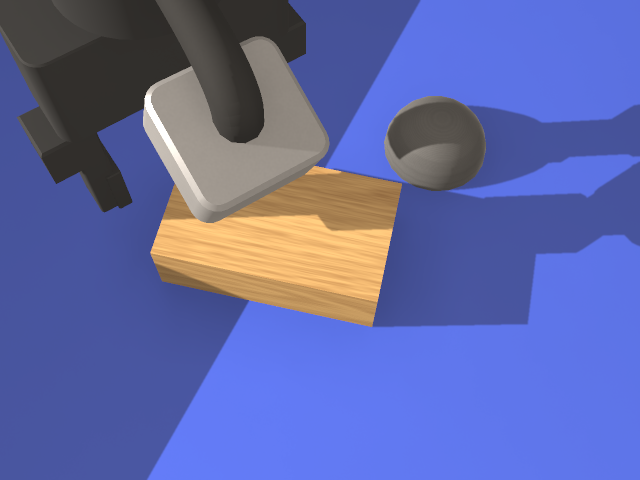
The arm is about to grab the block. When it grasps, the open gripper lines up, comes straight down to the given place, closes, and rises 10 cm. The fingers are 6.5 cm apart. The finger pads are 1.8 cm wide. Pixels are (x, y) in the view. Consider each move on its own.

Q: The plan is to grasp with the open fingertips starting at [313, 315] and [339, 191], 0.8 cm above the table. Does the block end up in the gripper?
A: Yes

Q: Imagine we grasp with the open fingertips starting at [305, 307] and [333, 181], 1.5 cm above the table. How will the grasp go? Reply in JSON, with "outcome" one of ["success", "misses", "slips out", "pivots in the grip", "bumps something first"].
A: {"outcome": "success"}

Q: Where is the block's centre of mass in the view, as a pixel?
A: [280, 233]

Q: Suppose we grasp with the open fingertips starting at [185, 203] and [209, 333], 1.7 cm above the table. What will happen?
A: A finger hits the block on the way in.

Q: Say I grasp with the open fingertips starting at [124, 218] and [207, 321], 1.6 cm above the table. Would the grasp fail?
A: Yes.

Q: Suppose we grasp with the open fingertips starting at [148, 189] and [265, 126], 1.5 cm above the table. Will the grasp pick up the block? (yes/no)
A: no

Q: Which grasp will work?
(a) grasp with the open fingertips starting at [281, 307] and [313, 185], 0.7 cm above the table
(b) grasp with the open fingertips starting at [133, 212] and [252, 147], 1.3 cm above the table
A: (a)
